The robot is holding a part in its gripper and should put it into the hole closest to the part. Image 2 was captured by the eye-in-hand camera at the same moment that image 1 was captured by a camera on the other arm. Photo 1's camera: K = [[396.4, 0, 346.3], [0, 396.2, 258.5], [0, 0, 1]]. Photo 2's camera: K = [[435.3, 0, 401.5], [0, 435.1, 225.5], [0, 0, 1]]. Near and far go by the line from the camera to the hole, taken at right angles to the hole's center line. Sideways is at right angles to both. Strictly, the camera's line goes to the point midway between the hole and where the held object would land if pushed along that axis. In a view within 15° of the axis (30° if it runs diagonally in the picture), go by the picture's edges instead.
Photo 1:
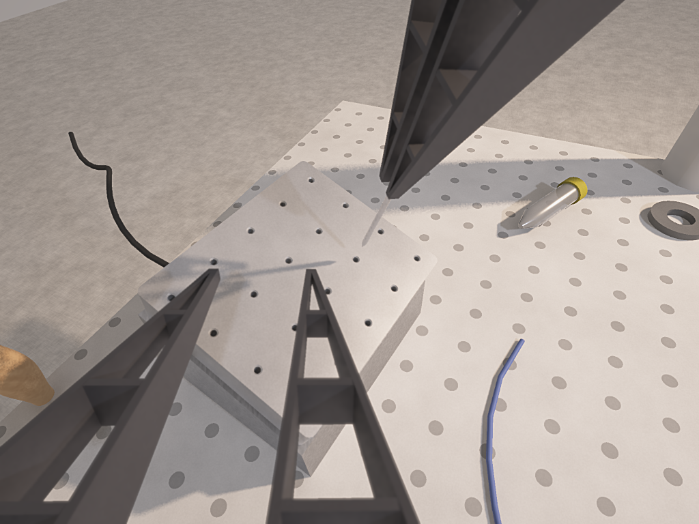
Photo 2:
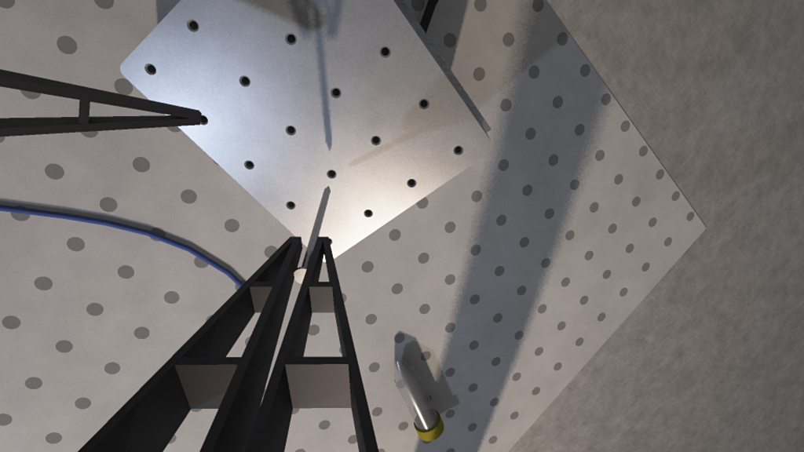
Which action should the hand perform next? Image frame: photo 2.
It's lined up and straight, so push it straight in.
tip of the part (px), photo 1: [362, 246]
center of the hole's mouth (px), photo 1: [355, 259]
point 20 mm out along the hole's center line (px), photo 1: [366, 238]
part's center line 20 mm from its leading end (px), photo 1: [374, 224]
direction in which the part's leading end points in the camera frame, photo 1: [-0.25, 0.50, 0.83]
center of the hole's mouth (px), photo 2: [331, 174]
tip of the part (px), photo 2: [328, 186]
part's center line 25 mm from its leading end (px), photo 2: [320, 216]
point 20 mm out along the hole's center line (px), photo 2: [325, 194]
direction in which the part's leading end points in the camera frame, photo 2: [-0.02, -0.52, 0.85]
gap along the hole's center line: 12.4 mm
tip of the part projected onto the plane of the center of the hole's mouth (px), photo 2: [332, 174]
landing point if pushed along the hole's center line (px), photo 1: [355, 258]
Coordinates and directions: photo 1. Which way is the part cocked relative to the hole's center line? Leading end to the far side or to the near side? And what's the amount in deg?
0°
